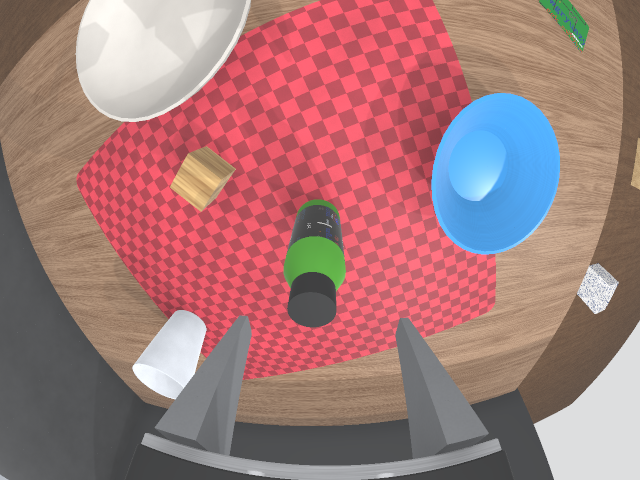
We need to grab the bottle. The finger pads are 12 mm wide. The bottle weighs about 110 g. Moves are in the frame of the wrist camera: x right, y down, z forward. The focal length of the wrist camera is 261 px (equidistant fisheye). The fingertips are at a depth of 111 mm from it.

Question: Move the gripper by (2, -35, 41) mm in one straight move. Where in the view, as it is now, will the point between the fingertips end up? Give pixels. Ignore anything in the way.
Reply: (325, 246)

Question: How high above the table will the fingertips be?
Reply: 100 mm

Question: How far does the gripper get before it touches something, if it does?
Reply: All the way

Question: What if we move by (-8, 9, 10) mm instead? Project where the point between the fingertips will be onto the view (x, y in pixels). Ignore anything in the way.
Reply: (306, 337)

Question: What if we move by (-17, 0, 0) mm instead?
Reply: (284, 326)

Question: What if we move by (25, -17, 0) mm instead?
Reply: (381, 288)

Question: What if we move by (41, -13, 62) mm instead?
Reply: (382, 277)

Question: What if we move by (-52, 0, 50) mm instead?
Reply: (242, 299)

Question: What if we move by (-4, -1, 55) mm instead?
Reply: (316, 298)

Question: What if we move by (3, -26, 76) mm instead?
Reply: (326, 256)

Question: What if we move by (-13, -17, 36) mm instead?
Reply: (300, 277)
